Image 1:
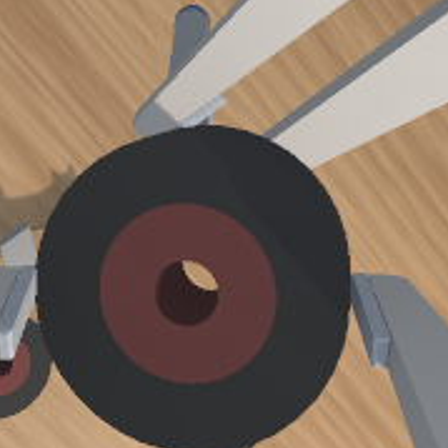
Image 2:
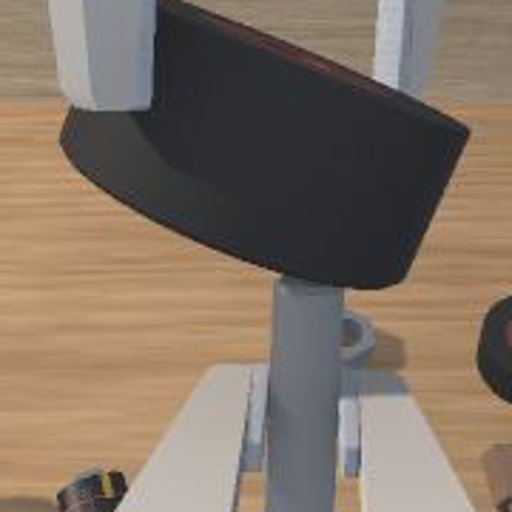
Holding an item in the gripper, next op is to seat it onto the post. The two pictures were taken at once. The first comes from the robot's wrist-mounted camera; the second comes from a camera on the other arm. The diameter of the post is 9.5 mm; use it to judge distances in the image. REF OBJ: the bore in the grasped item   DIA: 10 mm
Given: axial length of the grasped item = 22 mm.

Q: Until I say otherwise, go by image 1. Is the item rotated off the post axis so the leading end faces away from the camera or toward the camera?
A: away
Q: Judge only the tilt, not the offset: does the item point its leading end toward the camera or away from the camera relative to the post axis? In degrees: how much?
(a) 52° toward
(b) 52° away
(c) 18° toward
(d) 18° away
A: d
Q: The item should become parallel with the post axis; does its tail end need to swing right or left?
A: right
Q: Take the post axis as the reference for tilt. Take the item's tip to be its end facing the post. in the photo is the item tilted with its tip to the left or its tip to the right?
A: right
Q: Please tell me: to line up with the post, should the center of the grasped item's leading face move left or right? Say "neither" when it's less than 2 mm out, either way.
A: left
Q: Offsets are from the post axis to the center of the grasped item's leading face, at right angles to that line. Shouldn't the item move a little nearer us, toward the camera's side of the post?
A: Yes
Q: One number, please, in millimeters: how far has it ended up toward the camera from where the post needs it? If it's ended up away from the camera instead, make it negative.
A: -9.2 mm
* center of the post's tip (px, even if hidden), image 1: [184, 191]
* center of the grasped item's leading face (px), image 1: [210, 262]
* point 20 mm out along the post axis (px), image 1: [181, 245]
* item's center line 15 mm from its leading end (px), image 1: [194, 282]
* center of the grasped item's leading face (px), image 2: [234, 204]
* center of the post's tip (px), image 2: [309, 279]
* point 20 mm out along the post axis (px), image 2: [315, 129]
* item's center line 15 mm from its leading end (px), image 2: [277, 101]
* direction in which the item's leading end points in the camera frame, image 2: [-0.39, 0.91, 0.14]
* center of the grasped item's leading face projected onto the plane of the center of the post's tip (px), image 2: [232, 273]
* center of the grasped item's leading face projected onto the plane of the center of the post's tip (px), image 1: [209, 236]
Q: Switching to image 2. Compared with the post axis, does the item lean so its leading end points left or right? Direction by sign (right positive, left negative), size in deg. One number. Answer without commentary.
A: -20
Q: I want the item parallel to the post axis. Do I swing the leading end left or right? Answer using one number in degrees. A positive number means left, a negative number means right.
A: -20
